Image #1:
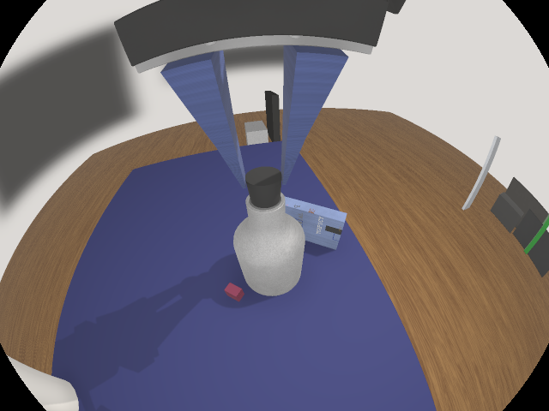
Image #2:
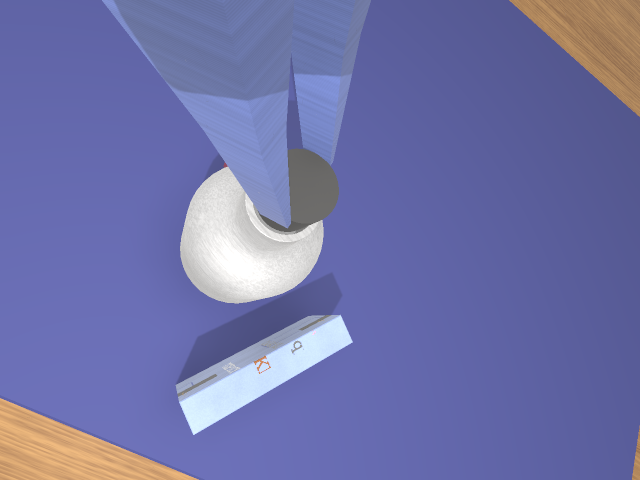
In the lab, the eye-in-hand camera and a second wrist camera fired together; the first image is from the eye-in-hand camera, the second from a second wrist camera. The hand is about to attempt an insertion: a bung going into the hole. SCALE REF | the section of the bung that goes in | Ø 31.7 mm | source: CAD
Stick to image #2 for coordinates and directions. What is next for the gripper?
It's lined up and straight, so guide it straight in.
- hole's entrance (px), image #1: (265, 199)
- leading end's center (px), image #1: (265, 198)
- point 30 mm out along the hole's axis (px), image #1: (262, 173)
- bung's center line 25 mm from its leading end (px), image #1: (263, 177)
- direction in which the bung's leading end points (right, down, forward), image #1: [0.04, 0.76, 0.65]
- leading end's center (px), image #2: (285, 202)
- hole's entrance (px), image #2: (285, 202)
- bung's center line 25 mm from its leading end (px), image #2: (301, 186)
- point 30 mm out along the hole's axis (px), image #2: (305, 183)
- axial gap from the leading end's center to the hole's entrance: 1.1 mm
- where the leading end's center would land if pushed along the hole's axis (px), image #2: (284, 203)
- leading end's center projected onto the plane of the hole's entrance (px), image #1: (265, 199)
